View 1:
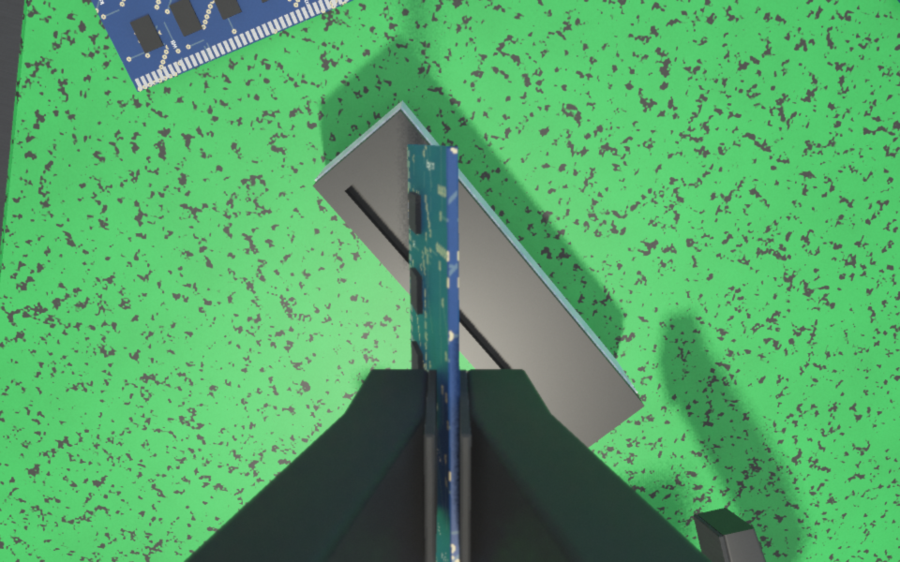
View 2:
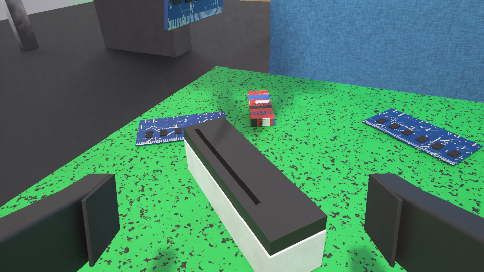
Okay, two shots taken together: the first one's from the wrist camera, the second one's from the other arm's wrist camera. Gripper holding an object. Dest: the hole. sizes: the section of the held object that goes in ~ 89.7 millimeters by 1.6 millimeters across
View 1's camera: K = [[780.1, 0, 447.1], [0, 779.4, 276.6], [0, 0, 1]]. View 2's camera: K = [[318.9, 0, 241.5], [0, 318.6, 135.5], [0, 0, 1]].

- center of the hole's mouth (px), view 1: [446, 299]
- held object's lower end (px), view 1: [415, 368]
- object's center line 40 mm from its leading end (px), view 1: [446, 443]
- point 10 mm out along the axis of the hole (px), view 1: [447, 309]
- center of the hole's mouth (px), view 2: [221, 160]
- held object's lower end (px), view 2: [200, 19]
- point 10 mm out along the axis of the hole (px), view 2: [220, 147]
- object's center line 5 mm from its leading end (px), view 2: [200, 9]
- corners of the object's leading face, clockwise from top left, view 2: [166, 29], [219, 12], [221, 12], [170, 30]
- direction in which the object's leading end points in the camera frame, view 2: [-0.11, 0.88, 0.45]
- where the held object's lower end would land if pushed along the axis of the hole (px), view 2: [212, 148]
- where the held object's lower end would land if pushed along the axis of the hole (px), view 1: [414, 261]
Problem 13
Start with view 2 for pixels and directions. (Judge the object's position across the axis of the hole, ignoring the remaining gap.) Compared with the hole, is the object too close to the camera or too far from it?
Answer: Too far
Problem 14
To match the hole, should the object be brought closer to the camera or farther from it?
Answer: Closer
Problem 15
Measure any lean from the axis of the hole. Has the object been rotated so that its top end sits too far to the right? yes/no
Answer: yes
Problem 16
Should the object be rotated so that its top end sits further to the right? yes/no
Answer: no
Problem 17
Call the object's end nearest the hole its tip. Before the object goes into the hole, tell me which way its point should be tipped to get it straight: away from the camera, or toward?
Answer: Away
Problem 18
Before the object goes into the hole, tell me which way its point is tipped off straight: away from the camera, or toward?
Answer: Toward
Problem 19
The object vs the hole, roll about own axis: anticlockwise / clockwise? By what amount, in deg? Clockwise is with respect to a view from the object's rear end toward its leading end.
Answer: clockwise, 39.6°
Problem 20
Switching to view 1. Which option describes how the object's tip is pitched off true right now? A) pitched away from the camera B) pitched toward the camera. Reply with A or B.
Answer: A
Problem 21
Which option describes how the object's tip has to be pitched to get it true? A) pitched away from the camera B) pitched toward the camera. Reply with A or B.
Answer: B
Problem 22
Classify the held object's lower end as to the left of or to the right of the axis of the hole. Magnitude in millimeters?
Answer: left, 9.0 mm
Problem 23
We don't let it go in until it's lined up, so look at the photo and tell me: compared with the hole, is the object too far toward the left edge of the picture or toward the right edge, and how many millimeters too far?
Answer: Toward the left edge, 9.0 mm
